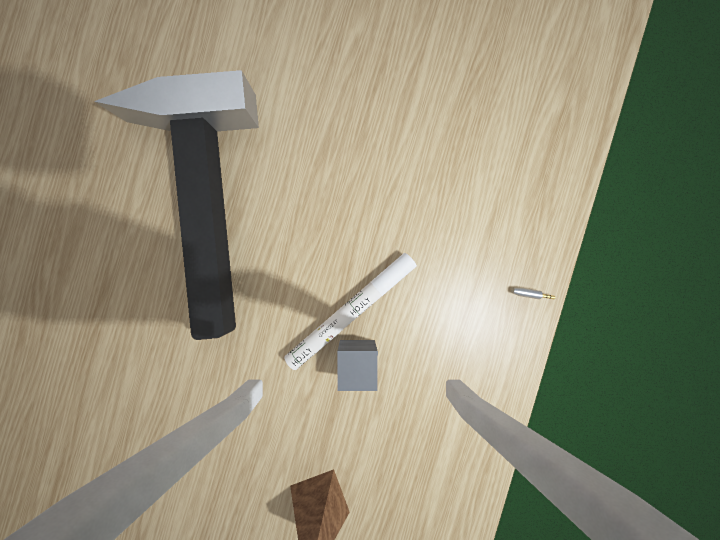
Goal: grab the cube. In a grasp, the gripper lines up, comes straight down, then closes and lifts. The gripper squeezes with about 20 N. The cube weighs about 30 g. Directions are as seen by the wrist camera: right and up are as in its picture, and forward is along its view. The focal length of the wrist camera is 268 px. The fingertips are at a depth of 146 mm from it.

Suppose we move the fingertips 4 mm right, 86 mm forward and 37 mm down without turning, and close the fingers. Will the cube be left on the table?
Yes.

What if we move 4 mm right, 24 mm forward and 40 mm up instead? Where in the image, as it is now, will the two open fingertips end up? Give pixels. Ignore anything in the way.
(282, 308) and (439, 309)

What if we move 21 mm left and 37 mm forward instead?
(250, 365) and (397, 365)

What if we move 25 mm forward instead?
(276, 371) and (433, 371)
